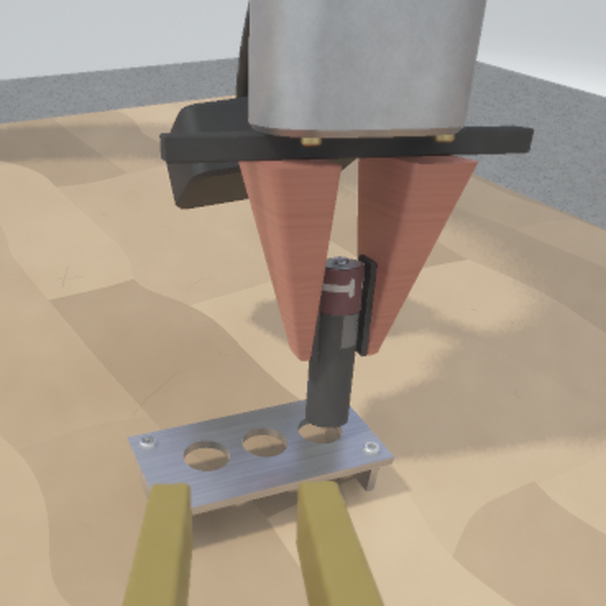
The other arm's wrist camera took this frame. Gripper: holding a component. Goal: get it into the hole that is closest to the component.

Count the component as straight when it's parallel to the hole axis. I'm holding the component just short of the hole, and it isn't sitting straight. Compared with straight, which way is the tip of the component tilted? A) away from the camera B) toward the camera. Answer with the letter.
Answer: B
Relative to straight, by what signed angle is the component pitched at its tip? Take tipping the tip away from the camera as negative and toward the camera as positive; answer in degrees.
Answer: +10°
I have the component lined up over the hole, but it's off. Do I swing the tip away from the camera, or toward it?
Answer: Away from the camera.
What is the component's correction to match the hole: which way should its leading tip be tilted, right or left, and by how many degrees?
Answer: Left, 4 degrees
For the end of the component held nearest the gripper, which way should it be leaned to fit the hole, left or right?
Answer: right
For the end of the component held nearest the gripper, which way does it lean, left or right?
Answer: left
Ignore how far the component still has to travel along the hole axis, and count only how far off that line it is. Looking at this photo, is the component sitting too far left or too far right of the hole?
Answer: It's sitting too far right.
